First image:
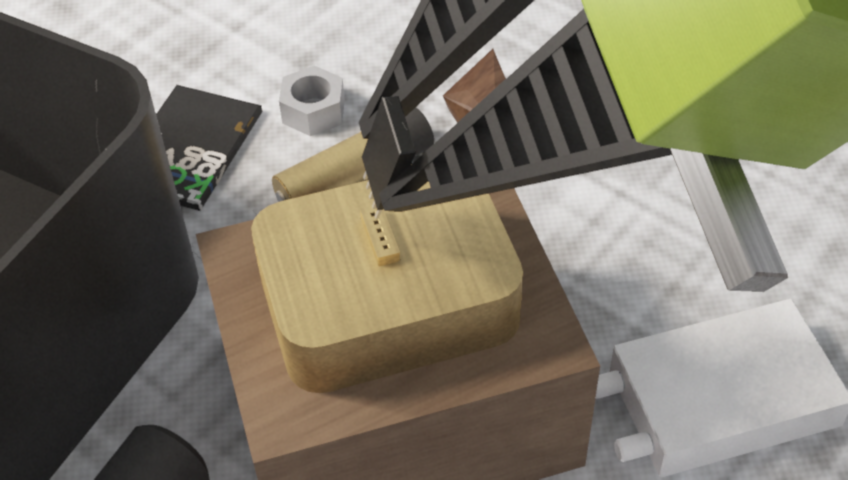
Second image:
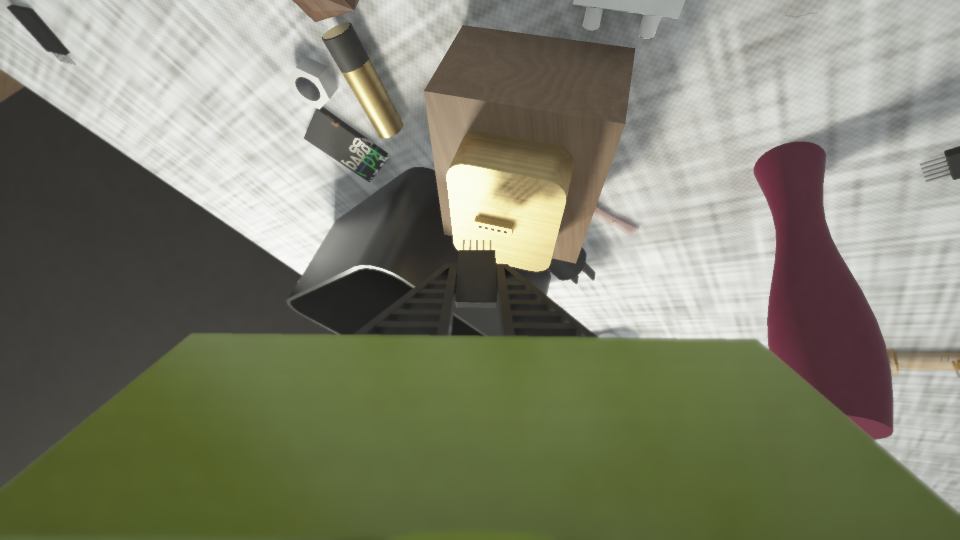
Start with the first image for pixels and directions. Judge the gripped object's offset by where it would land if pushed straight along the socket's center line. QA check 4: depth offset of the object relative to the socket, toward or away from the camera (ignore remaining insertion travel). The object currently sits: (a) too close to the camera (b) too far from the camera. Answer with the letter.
b
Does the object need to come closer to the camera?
Yes.
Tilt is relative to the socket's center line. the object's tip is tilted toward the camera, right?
no
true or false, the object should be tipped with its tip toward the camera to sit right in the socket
true
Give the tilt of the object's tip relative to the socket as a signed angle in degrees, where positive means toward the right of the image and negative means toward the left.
-13.1°
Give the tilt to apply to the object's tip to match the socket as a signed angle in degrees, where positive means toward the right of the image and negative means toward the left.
+13.1°
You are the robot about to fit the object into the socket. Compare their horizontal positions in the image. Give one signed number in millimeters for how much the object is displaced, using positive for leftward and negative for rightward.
+1.3 mm
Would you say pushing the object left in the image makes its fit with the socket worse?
Yes
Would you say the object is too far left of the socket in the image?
Yes
